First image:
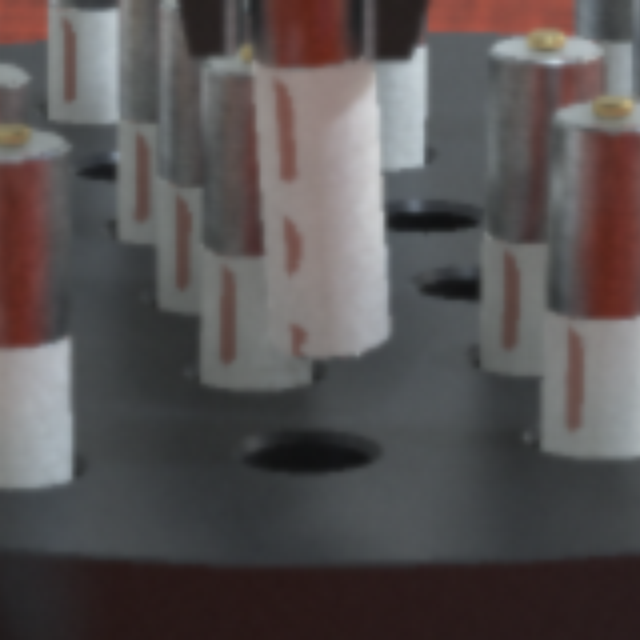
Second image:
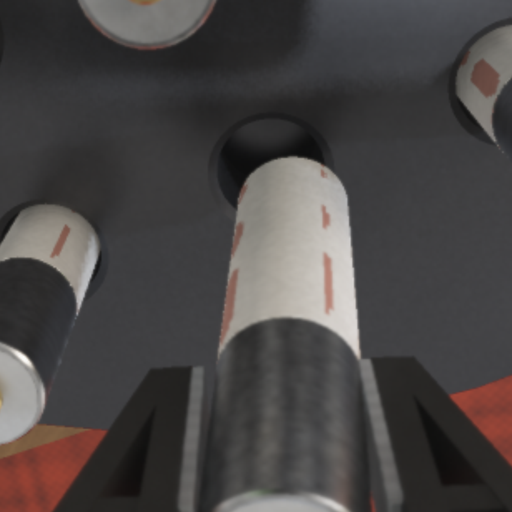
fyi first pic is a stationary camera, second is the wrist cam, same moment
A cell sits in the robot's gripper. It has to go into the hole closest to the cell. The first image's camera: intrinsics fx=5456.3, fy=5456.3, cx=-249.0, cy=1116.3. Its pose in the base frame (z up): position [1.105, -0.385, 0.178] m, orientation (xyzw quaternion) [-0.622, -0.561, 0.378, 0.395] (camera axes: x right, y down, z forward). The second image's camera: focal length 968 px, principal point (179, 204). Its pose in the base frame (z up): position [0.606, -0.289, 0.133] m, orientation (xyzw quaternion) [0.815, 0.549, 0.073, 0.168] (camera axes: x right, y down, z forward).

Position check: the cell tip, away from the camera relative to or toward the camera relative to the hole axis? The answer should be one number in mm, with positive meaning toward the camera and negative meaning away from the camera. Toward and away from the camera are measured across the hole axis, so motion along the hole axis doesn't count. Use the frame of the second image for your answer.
0
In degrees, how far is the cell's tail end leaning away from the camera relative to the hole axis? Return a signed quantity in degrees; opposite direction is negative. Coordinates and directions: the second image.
7
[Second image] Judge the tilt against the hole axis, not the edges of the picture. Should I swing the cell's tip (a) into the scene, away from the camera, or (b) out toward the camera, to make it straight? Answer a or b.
a
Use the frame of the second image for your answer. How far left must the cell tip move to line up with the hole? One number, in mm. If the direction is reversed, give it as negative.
2
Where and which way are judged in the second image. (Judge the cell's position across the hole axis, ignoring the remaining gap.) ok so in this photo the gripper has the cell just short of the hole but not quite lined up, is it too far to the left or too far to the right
too far to the right
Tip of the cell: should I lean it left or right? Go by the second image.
Left.
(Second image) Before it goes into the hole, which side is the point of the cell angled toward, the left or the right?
It's angled toward the right.
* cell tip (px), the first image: (330, 338)
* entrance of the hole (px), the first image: (307, 451)
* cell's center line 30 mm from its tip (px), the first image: (310, 13)
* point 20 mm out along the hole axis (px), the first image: (310, 232)
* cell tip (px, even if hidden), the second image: (292, 204)
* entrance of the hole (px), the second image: (270, 173)
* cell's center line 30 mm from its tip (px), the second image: (287, 404)
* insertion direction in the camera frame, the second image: [0.07, -0.35, 0.93]
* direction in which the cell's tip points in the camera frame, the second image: [0.11, -0.46, 0.88]
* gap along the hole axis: 10 mm
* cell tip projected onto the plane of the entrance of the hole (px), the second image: (288, 170)
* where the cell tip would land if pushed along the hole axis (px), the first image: (328, 451)
